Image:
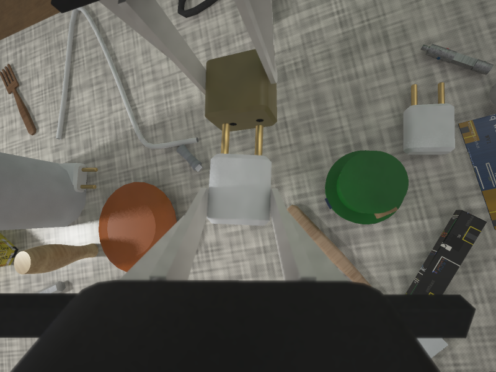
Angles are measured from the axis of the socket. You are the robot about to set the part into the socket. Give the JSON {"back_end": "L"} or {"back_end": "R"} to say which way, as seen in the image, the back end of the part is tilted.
{"back_end": "L"}
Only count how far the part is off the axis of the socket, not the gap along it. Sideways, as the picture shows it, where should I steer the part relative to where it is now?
Further right
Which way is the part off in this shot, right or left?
It's off to the left.
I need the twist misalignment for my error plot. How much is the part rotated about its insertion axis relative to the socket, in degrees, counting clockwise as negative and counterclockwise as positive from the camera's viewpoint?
-21°
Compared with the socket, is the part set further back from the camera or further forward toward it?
Further forward
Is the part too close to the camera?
Yes.
